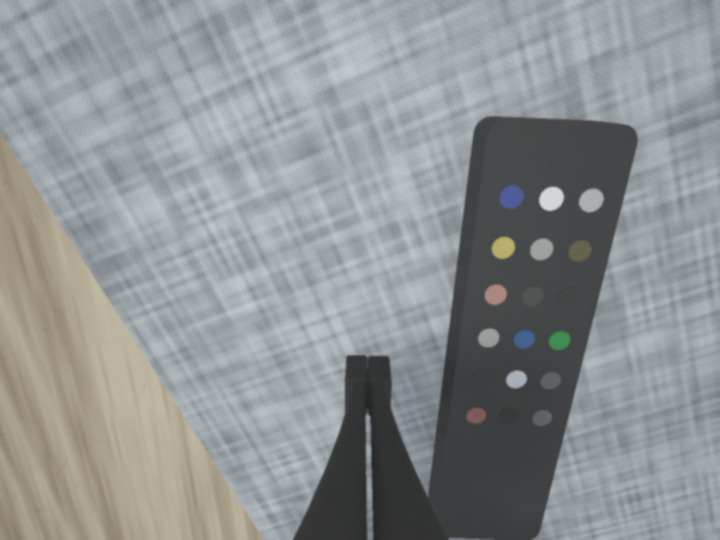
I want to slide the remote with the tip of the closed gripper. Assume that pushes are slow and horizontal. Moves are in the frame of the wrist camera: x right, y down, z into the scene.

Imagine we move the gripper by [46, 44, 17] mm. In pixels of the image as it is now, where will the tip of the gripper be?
[476, 468]

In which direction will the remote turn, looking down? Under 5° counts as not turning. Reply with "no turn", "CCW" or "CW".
CCW

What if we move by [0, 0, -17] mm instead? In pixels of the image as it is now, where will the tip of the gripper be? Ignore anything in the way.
[368, 383]
